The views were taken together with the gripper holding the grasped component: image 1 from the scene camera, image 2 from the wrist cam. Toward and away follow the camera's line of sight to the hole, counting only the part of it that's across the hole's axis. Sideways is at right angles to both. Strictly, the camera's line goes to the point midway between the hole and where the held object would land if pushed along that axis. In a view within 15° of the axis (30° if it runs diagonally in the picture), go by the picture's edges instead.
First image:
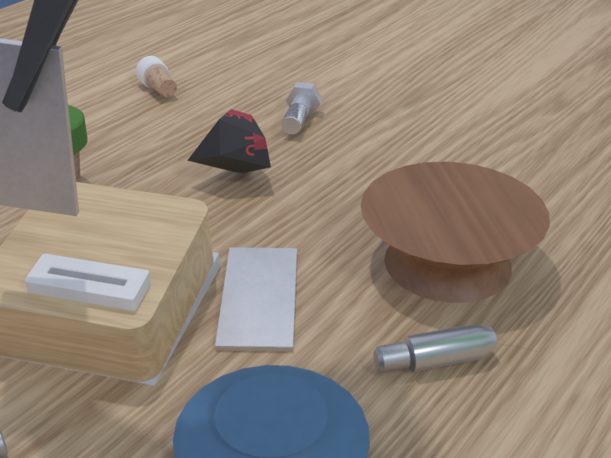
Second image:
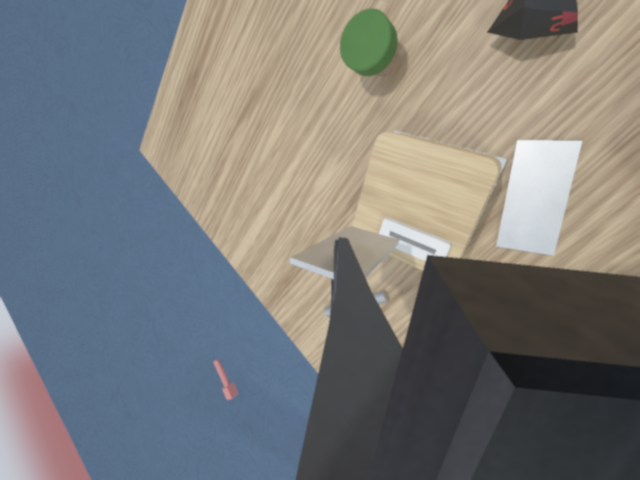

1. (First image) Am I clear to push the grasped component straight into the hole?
Not yet. Tilt the grasped component's back end 5.6° to the left, pivoting on its tip. Turn it 6.1° clockwise, as seen from its back end. Shift the grasped component 11.8 mm to the right and 14.6 mm toward the viewer. Then slide it straight in.
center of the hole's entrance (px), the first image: x=86, y=275
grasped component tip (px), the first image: x=37, y=208
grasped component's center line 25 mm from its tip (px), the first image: x=29, y=154
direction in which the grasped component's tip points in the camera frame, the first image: [-0.07, 0.78, 0.62]
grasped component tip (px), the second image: x=373, y=234
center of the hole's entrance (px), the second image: x=411, y=242
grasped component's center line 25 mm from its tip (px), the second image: x=359, y=244
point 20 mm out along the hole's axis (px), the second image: x=401, y=250
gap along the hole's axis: 26.7 mm
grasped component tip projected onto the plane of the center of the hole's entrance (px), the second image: x=389, y=225
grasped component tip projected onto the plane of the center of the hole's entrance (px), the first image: x=51, y=260
